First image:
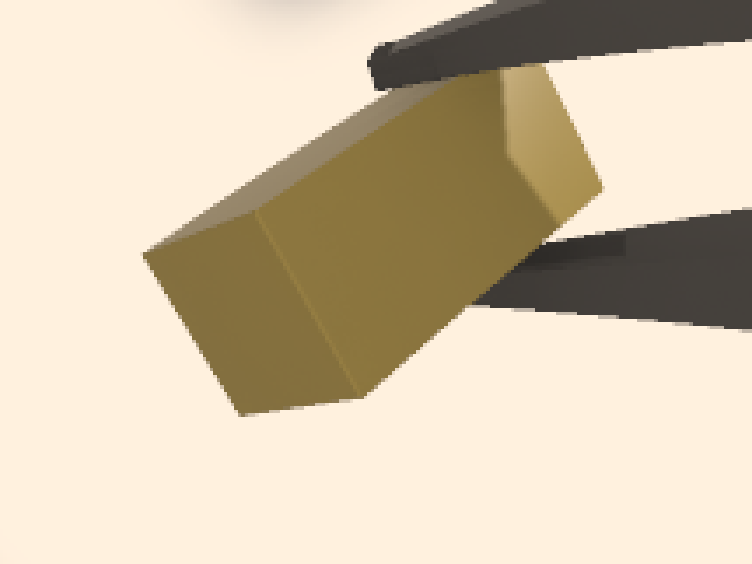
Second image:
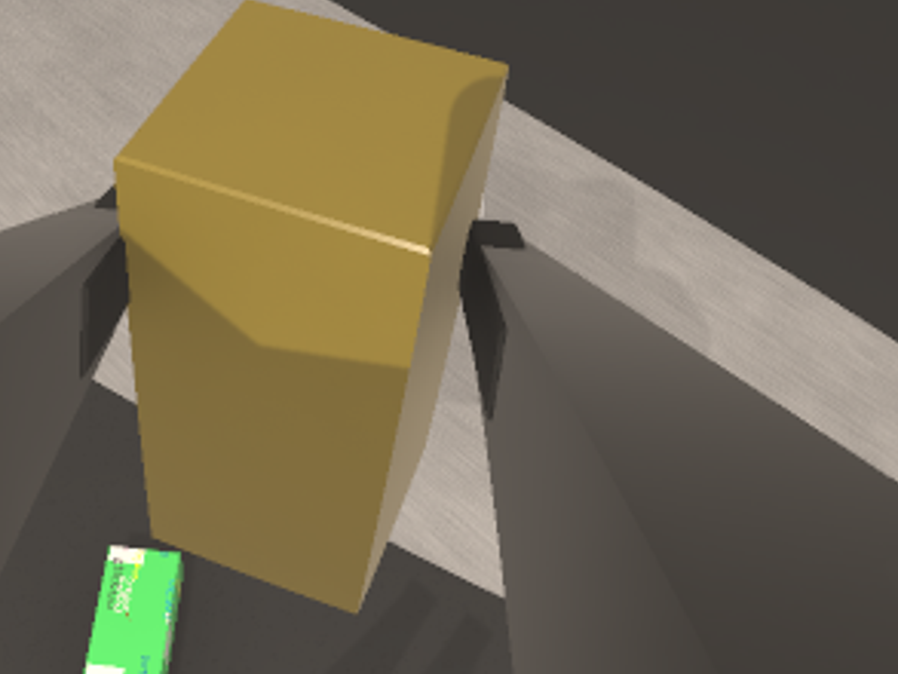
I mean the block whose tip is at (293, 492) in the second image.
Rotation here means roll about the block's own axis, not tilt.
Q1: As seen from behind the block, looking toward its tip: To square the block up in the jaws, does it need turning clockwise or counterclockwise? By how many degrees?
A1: counterclockwise, 15.9°
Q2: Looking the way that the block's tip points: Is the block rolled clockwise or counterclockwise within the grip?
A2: clockwise
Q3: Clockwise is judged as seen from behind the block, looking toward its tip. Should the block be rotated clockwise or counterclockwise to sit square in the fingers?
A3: counterclockwise
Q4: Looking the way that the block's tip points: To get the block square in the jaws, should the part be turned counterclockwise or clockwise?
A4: counterclockwise
